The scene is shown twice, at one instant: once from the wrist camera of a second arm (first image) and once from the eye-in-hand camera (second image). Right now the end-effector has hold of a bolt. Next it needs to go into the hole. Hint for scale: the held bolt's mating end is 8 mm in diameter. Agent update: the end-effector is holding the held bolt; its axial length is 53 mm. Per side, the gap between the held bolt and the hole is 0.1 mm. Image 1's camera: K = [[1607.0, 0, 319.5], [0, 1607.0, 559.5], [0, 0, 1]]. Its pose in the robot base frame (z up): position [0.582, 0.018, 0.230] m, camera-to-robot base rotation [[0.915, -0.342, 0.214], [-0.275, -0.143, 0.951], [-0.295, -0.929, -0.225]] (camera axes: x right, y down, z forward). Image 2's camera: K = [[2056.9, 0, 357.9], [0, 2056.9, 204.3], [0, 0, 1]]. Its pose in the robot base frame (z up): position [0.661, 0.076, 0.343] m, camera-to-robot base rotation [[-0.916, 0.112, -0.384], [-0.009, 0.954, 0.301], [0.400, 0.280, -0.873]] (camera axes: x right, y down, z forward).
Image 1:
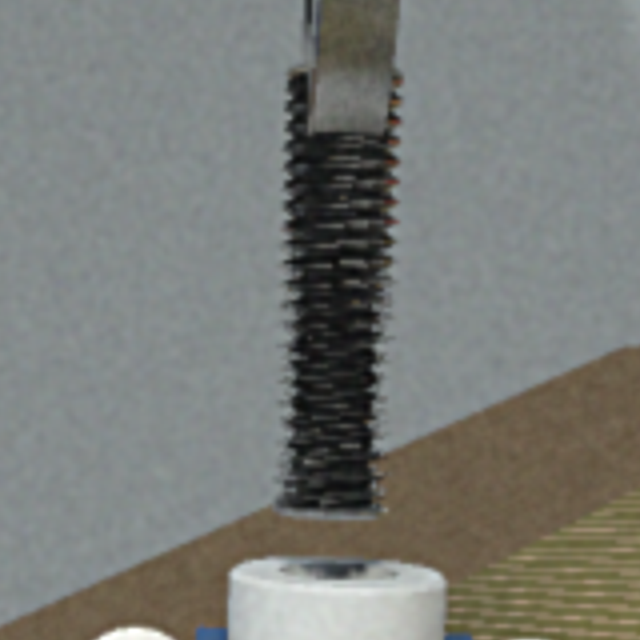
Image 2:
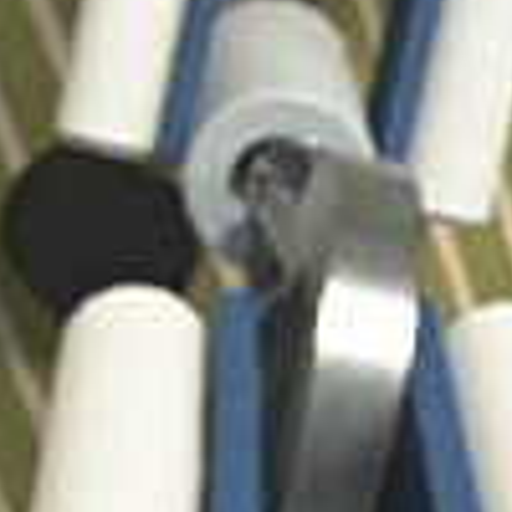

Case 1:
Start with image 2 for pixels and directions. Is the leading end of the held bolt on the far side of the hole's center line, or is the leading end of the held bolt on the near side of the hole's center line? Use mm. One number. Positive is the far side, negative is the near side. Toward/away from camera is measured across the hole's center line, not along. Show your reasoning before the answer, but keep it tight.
Image 2: leading end at [297, 187], hole at [280, 187]
Image 1: leading end at [329, 515], hole at [338, 571]
Let g be the gap along the axis, d the offset away from image 2's camera, and s the offset to the right in image 2
s ≈ 1.3 mm
In image 2 it looks 0.1 mm out along the axis: 0.29 g + 0.96 d - 0.01 s = 0.1
In image 1 it looks 3.8 mm out along the axis: 0.99 g + 0.13 d - 0.05 s = 3.8
Solving: g = 4.0 mm, d = -1.1 mm
So: -1.1
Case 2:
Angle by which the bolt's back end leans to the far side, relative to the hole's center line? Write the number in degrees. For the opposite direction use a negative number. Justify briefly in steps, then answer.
Leading end at [297, 187]
50 mm back along its center line: [325, 503]
If it were straight, that would be at [329, 475]
The difference has a component of 28.0 px to the far side
At about 17.88 px/mm, that's 28.0 / 17.88 = 1.6 mm
Its back end leans asin(1.6 / 50) = 2° that way, so its leading end points to the near side
So: 2
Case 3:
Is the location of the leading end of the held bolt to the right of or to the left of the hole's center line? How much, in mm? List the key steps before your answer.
Leading end at [297, 187], hole at [280, 187]
Gap along the axis ≈ 4.0 mm
Pushed straight in, it lands at [296, 171]
Its miss has a component of 17.0 px right
Scale that way ≈ 13.19 px/mm
Offset = 17.0 / 13.19 = 1.3 mm
So: 1.3 mm right
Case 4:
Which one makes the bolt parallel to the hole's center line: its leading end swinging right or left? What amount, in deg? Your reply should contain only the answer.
0°
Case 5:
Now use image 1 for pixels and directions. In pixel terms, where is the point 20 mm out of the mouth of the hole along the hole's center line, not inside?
[350, 274]
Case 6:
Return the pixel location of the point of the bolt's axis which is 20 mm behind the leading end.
[339, 211]
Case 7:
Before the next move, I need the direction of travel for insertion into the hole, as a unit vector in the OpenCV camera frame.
[-0.04, 0.99, 0.14]
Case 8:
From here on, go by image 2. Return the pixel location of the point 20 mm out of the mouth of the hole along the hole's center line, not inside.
[287, 275]
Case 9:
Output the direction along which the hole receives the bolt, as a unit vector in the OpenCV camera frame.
[-0.06, -0.30, 0.95]
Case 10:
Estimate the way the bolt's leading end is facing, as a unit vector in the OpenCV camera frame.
[-0.06, -0.33, 0.94]
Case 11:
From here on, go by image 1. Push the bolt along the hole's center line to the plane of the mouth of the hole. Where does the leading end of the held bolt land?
[327, 574]
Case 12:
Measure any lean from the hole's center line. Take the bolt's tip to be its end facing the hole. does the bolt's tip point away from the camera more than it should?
no
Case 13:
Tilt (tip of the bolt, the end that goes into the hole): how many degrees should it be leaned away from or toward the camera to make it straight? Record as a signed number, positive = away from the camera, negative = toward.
2°
